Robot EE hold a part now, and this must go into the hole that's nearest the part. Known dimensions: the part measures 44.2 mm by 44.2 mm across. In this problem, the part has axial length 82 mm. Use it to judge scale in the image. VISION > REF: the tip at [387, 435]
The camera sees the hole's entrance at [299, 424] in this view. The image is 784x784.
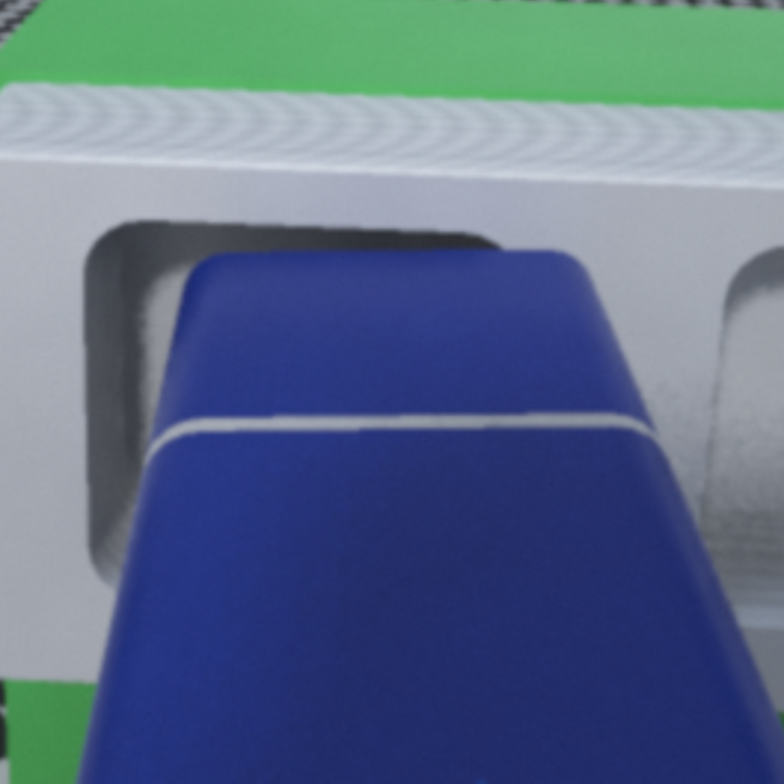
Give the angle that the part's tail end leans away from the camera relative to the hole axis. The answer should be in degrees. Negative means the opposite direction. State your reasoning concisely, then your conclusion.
If it were straight, the part would be seen about 30° from end-on
It's seen about 29° from end-on
Its tail end leans 30 - 29 = 1° toward the camera, so its tip points away from the camera
=> -1

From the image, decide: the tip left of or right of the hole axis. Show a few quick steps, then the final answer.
Tip at [387, 435], hole at [299, 424]
Gap along the axis ≈ 1.4 mm
Pushed straight in, it lands at [387, 429]
Its miss has a component of 88.8 px right
Scale that way ≈ 9.0 px/mm
Offset = 88.8 / 9.0 = 9.9 mm
=> right

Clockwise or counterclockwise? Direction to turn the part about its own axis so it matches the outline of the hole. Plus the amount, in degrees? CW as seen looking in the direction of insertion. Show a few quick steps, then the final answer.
Across its tip, its midline runs from [191, 437] to [582, 433]
Matched to the hole, that would run from [191, 432] to [582, 439]
So it's rolled about 2° counterclockwise
=> clockwise, 2 degrees

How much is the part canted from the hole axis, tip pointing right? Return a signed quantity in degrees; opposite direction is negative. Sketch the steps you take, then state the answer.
Tip at [387, 435]
50 mm back along its center line: [414, 753]
If it were straight, that would be at [385, 762]
The difference has a component of 28.4 px right
At about 12.71 px/mm, that's 28.4 / 12.71 = 2.2 mm
Its tail end leans asin(2.2 / 50) = 3° that way, so its tip points left
=> -3
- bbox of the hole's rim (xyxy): [81, 217, 527, 616]
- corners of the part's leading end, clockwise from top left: [185, 255], [590, 251], [575, 602], [197, 608]
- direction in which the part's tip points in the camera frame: [-0.02, -0.27, 0.96]
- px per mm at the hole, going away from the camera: 8.0
